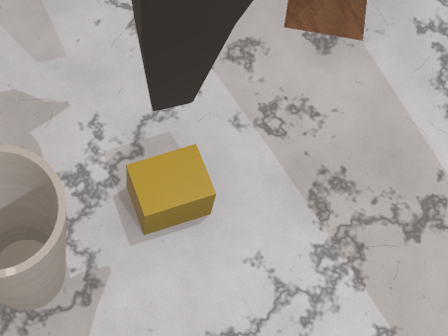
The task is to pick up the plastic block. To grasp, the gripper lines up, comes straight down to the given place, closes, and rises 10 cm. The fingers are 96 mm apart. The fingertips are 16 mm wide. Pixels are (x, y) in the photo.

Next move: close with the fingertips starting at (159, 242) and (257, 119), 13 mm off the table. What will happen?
It slips out as the fingers close.
